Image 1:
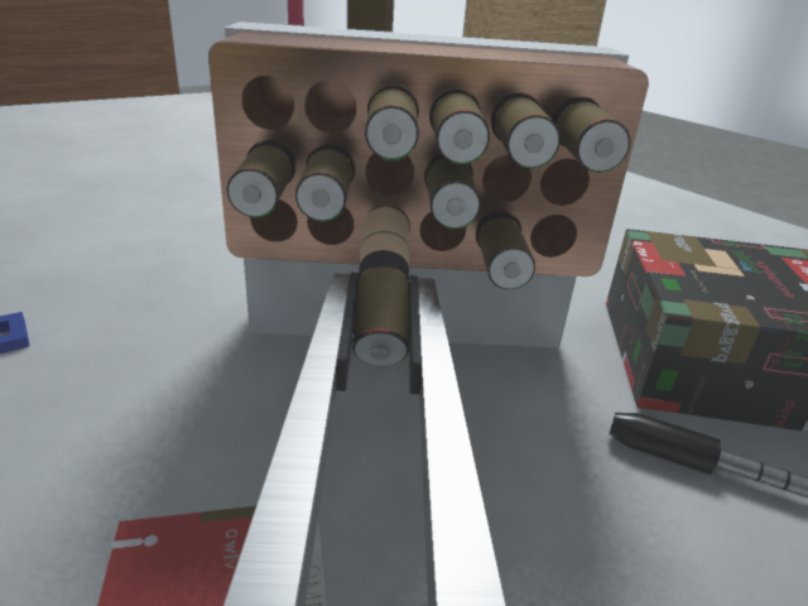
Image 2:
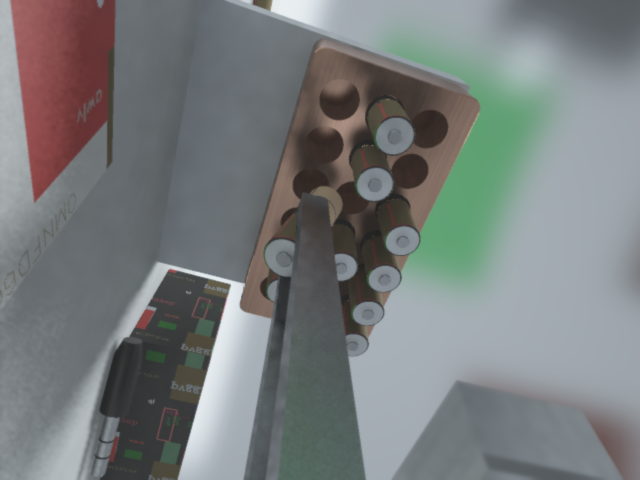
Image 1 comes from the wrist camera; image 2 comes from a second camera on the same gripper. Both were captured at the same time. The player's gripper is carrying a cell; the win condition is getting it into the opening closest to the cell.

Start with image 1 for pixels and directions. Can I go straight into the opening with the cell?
No. Tilt the cell's tail end 16° to the near side, pivoting on its tip. Move the cell 6.2 mm to the far side. Then slide it straight in.
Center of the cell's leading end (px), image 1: [385, 225]
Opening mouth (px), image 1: [387, 226]
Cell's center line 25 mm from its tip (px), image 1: [383, 281]
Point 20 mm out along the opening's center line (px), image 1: [385, 252]
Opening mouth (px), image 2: [310, 185]
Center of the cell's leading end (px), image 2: [325, 202]
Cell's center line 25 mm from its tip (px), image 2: [307, 226]
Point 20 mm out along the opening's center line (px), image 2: [310, 206]
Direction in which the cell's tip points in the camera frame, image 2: [0.26, -0.41, 0.87]
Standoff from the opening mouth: 13.6 mm
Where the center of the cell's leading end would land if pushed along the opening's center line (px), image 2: [324, 189]
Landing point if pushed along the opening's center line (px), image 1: [386, 209]
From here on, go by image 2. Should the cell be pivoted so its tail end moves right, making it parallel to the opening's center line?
Yes
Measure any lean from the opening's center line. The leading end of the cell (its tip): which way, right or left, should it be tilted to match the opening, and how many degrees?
Left, 16°
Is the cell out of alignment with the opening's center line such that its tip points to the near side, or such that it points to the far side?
Far side
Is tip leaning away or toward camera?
away
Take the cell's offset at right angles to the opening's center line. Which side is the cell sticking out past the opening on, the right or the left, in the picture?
right
